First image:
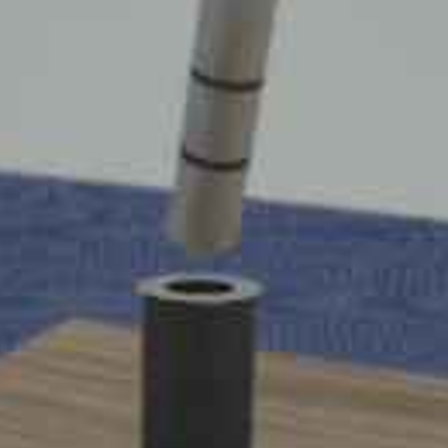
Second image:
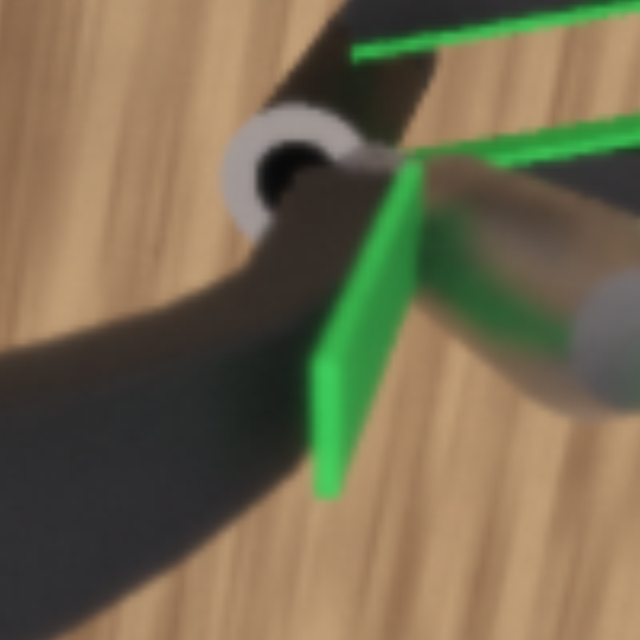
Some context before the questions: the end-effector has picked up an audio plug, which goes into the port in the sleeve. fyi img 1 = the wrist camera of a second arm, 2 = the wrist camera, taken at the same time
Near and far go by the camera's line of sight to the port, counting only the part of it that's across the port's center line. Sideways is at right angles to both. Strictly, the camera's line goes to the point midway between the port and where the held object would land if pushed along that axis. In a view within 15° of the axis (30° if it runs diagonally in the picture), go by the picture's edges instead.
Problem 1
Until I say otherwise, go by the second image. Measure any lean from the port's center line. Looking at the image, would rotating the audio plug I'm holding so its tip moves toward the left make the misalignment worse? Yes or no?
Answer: Yes

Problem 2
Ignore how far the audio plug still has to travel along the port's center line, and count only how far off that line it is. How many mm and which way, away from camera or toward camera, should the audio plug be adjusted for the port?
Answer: 4.6 mm away from the camera.

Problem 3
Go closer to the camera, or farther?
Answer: Farther.

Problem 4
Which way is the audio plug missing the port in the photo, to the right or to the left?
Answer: It's missing it to the right.

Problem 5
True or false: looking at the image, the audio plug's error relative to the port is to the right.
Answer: True

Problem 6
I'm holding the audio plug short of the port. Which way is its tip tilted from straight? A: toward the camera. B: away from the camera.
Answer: B

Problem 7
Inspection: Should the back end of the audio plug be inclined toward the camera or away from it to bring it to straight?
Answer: The back end should be inclined 19° away from the camera.

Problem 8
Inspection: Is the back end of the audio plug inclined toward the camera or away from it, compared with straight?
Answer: The back end is inclined 19° toward the camera.
